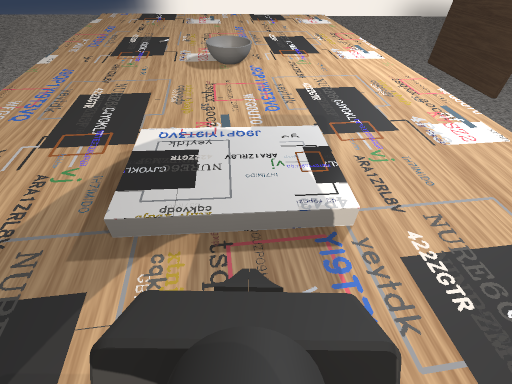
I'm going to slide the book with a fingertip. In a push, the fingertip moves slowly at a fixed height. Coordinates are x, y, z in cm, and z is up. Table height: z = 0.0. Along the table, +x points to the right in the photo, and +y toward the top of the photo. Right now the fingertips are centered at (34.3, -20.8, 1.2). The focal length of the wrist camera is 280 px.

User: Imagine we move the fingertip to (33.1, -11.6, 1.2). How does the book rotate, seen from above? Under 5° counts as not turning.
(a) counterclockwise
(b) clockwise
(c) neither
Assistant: c
